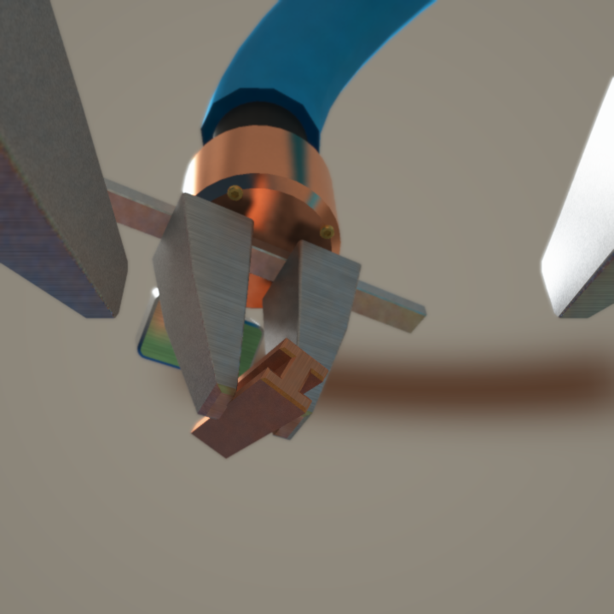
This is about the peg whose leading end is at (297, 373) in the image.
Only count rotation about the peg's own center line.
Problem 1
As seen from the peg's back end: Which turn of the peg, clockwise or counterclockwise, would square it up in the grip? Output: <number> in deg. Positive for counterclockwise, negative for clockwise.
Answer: -21.0

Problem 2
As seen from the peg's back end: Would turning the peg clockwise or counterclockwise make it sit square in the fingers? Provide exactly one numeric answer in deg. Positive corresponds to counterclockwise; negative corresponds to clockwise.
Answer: -21.0

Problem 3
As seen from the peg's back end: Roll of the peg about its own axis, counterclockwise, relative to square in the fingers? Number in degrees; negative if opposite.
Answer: +21.0

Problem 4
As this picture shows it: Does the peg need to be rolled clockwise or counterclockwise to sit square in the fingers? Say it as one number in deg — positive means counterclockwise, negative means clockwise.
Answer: +21.0
